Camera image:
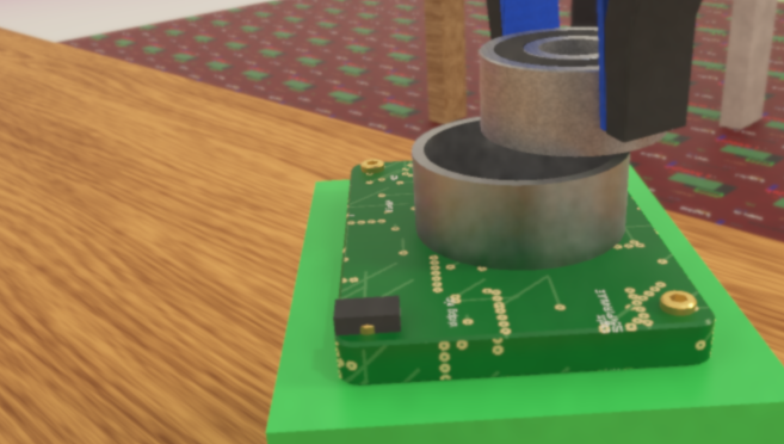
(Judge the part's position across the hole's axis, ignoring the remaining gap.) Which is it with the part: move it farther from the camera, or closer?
Move it closer to the camera, 6.3 mm.
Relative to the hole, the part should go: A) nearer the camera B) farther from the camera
A
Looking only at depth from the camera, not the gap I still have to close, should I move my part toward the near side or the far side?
Toward the near side.
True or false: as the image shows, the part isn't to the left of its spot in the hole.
True
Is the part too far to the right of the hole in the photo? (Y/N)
Y
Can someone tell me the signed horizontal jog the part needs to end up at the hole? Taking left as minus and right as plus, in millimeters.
-10.3 mm
